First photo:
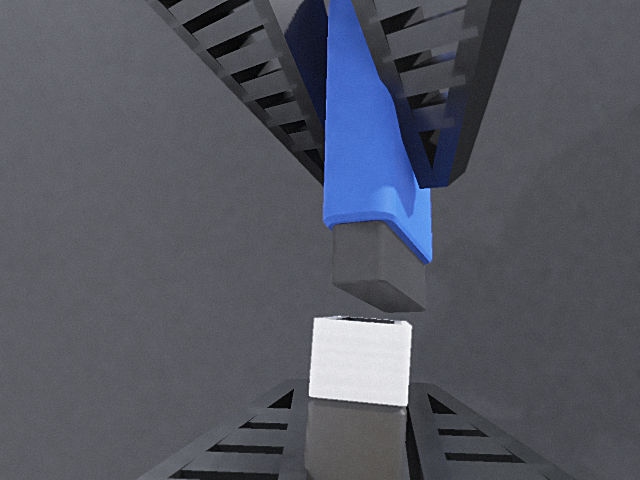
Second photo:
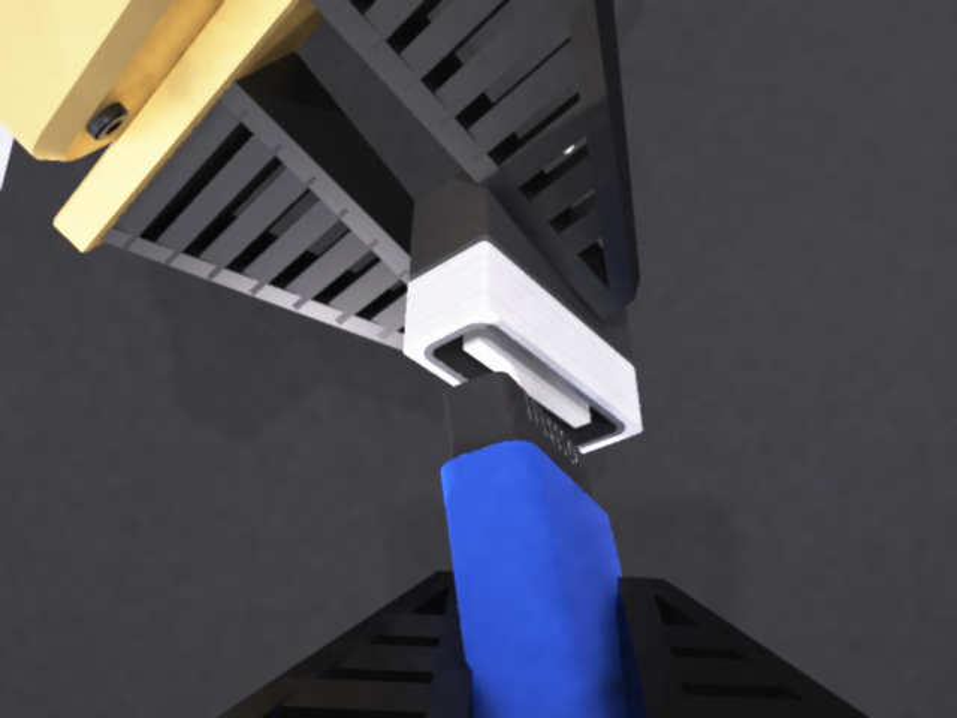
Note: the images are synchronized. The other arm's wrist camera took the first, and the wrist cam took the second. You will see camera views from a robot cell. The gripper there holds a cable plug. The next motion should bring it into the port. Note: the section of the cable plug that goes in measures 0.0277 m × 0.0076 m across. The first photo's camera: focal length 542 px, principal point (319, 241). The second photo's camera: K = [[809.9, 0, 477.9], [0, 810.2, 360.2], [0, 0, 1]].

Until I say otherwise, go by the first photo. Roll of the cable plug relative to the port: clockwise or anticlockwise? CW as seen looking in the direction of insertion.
clockwise

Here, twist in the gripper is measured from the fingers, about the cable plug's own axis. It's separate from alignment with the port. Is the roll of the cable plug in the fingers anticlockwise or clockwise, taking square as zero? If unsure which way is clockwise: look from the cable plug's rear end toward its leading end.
anticlockwise

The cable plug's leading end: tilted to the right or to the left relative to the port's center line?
right

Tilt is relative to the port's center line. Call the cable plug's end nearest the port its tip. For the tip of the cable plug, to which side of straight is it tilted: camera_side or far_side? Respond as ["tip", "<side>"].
["tip", "camera_side"]
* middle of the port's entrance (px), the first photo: (368, 320)
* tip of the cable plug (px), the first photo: (384, 299)
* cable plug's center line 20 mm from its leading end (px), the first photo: (383, 178)
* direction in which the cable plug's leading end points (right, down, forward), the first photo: [-0.02, 0.96, -0.27]
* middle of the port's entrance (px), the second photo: (531, 393)
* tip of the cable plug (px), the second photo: (519, 425)
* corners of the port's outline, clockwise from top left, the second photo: (426, 352), (482, 324), (622, 429), (570, 448)
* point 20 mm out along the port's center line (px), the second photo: (537, 554)
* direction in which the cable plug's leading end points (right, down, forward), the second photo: [-0.14, -0.85, 0.51]
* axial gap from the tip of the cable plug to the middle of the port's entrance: 3.3 mm
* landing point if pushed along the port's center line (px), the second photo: (519, 402)
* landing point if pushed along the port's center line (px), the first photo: (383, 321)

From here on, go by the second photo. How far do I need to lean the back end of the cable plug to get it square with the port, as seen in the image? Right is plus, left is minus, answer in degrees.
-8.2°

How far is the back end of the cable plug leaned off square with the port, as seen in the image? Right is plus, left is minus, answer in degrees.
8.2°

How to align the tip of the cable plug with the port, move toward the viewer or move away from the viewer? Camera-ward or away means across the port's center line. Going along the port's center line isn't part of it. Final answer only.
toward

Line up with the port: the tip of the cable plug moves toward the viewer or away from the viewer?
toward
